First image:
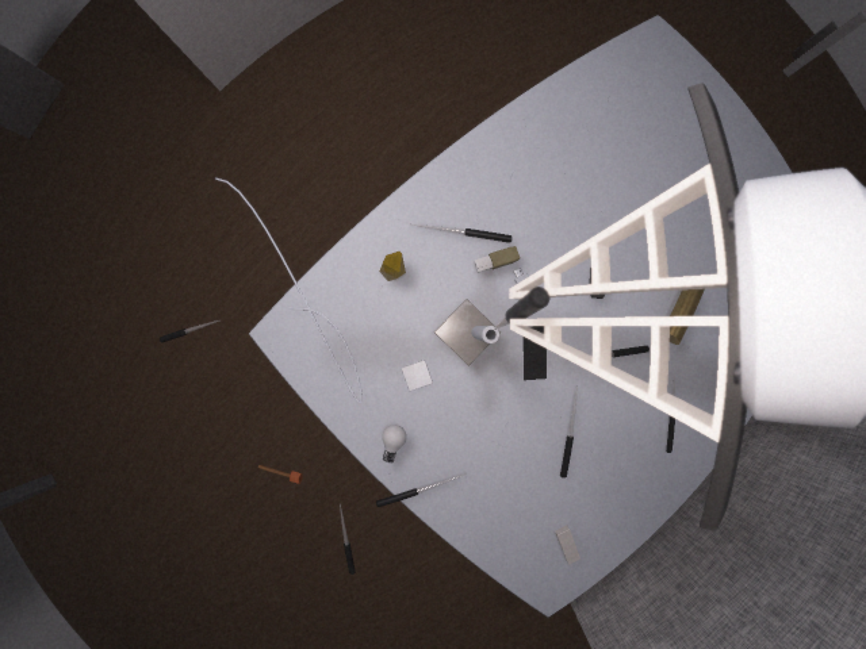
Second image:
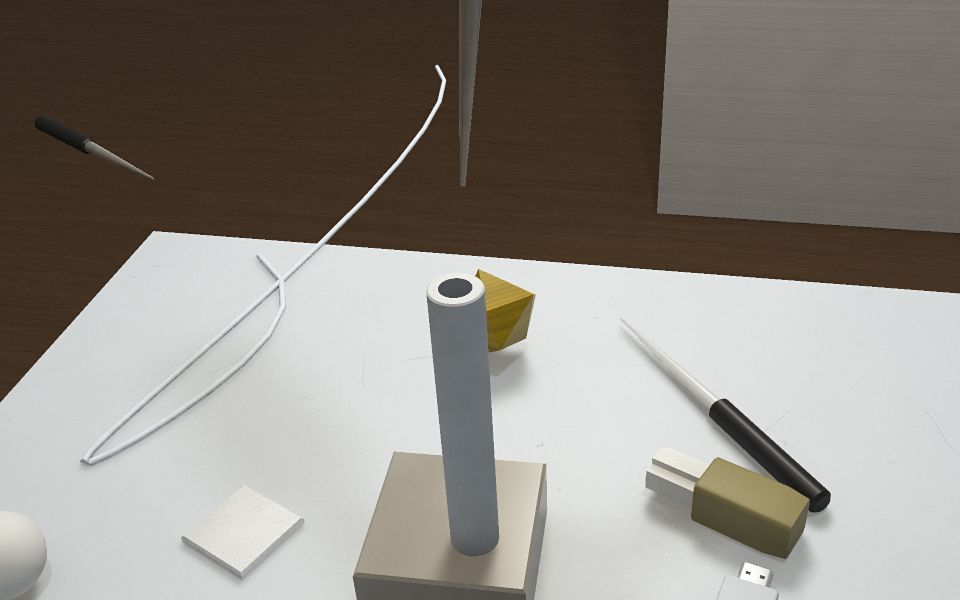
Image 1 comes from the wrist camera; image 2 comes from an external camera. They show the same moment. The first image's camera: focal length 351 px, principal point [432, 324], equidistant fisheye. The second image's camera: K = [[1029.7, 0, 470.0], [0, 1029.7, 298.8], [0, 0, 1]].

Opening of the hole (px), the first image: [491, 334]
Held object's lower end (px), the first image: [495, 329]
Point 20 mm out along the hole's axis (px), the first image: [495, 335]
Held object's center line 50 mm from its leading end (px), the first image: [511, 317]
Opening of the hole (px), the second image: [455, 287]
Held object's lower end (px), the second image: [462, 185]
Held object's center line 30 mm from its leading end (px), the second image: [469, 35]
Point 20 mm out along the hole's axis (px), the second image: [448, 204]
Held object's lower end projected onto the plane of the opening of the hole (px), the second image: [469, 278]
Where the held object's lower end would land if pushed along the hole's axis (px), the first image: [489, 328]

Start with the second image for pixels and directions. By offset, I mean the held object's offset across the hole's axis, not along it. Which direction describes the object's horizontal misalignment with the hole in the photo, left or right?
Right

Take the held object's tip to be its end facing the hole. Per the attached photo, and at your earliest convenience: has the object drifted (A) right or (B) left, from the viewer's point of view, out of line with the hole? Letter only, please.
A

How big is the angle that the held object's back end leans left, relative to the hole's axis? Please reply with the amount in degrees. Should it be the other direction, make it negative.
-6

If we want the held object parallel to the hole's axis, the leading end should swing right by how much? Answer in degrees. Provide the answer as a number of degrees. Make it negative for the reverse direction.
6

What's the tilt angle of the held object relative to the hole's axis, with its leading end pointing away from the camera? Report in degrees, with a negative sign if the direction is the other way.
-4

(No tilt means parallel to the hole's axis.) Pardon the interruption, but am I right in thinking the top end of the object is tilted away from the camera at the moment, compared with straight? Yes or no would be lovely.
Yes

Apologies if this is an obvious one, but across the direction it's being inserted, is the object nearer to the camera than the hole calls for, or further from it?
further

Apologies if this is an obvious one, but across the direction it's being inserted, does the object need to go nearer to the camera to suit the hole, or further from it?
nearer

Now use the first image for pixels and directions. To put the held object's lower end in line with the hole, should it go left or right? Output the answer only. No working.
Right

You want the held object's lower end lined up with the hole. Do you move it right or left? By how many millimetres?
Right, 1.0 mm
